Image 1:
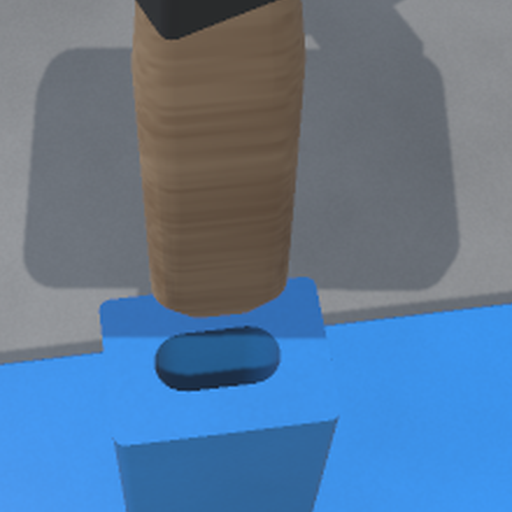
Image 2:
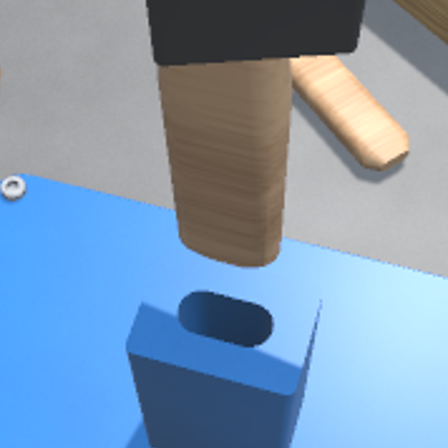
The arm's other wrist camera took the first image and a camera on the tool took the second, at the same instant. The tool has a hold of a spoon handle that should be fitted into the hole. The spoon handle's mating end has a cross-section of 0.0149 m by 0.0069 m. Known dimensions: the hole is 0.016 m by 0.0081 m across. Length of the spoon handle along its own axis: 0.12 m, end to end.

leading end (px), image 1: (219, 299)
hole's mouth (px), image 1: (217, 358)
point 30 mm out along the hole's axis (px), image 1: (221, 235)
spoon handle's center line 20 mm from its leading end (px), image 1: (219, 192)
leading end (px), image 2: (229, 251)
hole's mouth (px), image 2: (225, 318)
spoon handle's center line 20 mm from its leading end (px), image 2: (227, 179)
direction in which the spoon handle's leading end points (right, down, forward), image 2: [0.04, 0.38, 0.92]
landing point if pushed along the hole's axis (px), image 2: (230, 309)
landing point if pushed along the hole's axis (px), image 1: (217, 371)

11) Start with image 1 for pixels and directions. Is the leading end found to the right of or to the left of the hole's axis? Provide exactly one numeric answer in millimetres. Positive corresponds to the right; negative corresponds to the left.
0.0

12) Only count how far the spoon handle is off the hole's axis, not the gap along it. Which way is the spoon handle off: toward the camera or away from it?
Toward the camera, 1.7 mm.

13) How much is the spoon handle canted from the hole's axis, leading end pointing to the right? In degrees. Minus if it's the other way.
0.8

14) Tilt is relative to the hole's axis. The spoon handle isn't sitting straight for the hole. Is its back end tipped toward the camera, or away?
Away

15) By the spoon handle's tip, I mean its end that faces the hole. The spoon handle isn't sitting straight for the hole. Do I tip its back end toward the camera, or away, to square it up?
Toward

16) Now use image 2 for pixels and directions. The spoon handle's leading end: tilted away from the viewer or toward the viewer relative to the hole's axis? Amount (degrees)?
3.3 deg away

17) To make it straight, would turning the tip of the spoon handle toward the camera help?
Yes
